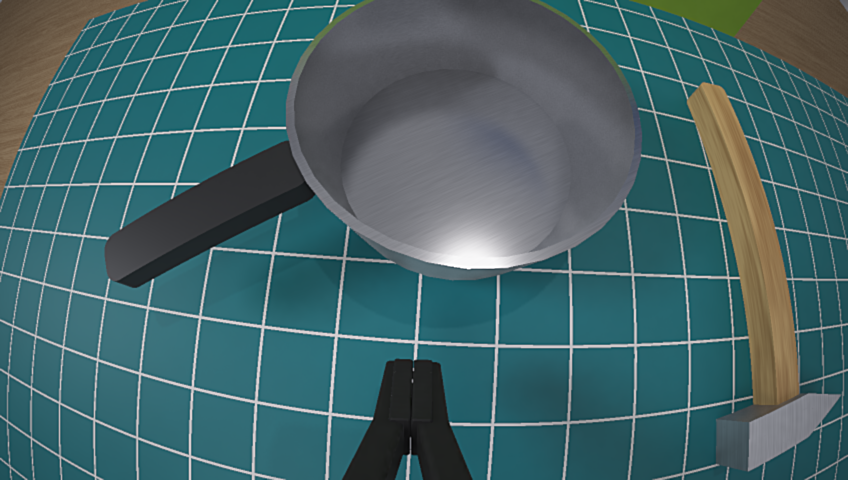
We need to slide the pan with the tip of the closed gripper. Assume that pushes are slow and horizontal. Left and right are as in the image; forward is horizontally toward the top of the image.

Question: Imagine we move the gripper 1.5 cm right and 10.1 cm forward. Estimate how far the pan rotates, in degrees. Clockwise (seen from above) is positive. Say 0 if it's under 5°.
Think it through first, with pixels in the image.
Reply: The push goes from (413, 379) to (450, 128).
In the image, it goes mostly up.
The center of mass is at (452, 140). Projected to the push's height, it's at (456, 114).
The push's line passes through the center of mass.
Pushing up, through the center of mass, slides it with almost no turn.
Answer: 0

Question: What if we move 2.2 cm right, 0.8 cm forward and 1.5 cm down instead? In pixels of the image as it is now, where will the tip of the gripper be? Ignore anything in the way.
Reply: (469, 357)

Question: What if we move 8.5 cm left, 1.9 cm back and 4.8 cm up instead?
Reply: (114, 421)

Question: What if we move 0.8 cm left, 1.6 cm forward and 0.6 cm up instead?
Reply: (387, 332)

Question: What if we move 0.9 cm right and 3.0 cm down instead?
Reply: (436, 375)
